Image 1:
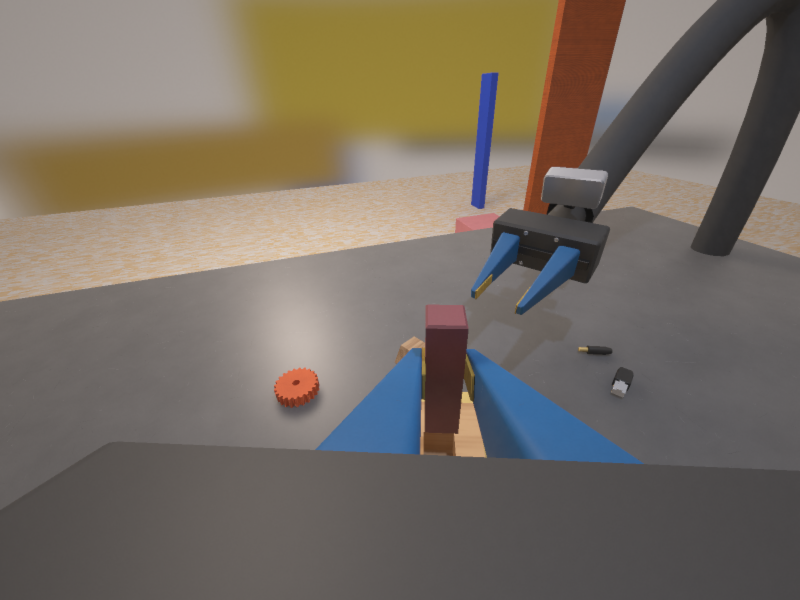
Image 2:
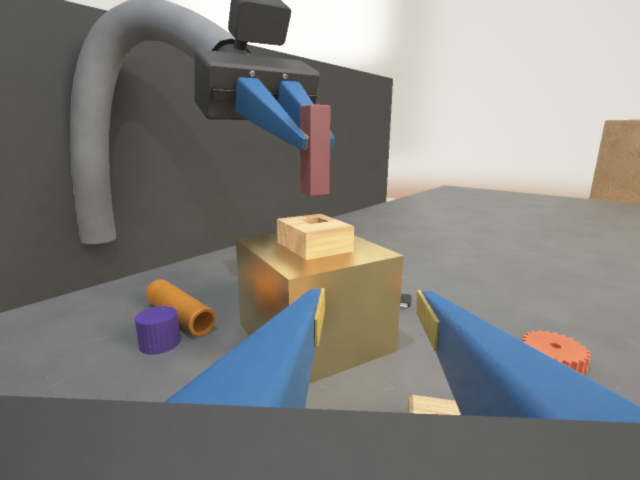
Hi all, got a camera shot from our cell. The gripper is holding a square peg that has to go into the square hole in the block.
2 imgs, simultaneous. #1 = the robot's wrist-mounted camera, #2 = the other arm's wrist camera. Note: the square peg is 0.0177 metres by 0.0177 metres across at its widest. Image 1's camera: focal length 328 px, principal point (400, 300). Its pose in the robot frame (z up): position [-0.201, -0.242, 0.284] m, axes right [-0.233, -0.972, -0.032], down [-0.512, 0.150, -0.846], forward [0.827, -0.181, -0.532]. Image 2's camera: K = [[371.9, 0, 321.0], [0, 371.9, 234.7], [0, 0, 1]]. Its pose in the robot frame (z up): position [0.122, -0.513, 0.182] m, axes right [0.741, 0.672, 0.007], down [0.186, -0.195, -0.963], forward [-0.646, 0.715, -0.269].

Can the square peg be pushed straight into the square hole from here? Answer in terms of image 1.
Yes. It's lined up and straight, so slide it straight in.
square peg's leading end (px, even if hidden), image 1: (440, 420)
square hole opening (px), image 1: (439, 446)
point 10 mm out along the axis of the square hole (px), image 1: (439, 435)
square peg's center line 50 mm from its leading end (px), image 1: (444, 351)
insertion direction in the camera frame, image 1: [0.03, 0.85, 0.53]
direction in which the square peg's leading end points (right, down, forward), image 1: [0.03, 0.85, 0.53]
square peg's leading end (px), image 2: (314, 194)
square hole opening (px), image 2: (314, 220)
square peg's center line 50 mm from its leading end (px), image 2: (314, 132)
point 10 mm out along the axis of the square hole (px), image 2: (314, 209)
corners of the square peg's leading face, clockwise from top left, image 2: (302, 193), (318, 192), (327, 194), (311, 196)
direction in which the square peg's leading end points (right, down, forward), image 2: [-0.01, 0.96, 0.27]
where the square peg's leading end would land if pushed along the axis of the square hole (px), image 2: (314, 220)
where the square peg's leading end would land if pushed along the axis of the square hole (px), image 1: (439, 445)
